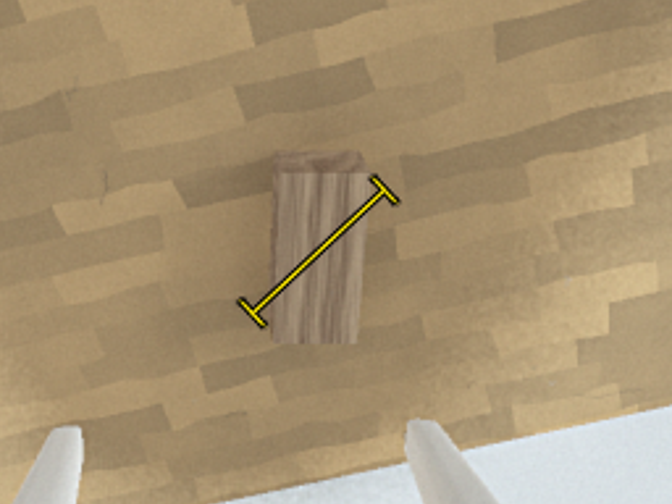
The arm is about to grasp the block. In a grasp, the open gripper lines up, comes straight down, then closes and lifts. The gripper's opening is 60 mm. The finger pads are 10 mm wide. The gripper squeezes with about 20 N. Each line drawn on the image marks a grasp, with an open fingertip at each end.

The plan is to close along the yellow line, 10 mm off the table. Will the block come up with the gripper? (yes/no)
yes
